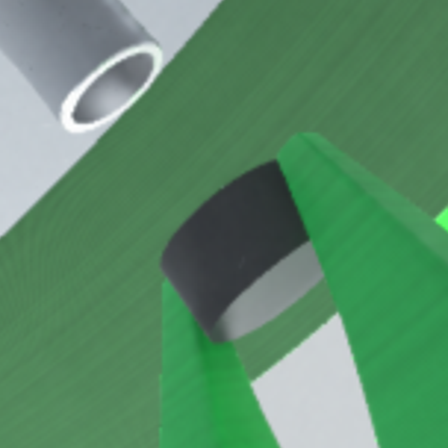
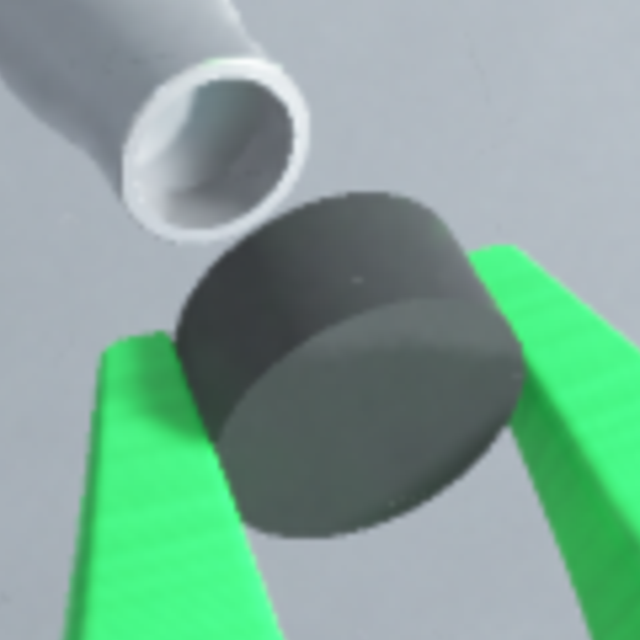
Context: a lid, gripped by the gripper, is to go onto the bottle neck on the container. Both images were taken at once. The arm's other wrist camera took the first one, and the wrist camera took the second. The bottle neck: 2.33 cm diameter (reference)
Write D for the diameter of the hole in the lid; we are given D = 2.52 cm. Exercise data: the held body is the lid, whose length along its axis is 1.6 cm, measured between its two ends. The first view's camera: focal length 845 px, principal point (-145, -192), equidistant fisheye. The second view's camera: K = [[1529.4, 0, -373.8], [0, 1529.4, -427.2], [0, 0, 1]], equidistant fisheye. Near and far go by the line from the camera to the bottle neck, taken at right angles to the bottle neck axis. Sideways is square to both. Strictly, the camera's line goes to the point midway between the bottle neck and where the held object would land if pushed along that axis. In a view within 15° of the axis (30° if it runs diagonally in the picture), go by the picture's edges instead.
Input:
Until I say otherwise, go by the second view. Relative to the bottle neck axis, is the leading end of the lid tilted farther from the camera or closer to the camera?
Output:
closer

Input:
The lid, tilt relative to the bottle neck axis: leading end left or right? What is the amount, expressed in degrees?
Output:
right, 8°

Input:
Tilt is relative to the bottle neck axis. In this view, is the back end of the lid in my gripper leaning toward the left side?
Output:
Yes
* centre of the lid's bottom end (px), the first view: (230, 218)
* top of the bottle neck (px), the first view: (114, 89)
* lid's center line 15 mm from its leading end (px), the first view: (282, 283)
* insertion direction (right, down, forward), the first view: [-0.41, -0.51, 0.76]
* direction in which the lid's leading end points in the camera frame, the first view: [-0.31, -0.43, 0.84]
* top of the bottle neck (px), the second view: (216, 155)
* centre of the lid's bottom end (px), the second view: (319, 314)
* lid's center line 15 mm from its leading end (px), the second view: (370, 421)
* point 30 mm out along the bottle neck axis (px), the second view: (323, 289)
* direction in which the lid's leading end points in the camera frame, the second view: [0.06, -0.22, 0.97]
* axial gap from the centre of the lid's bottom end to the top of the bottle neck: 33.5 mm
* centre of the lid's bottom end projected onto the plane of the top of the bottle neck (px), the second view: (200, 160)
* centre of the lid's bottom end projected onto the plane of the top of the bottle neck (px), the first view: (118, 82)

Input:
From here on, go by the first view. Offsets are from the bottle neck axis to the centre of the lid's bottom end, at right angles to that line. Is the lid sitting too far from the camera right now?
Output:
No

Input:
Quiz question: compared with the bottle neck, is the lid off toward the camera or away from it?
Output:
Toward it
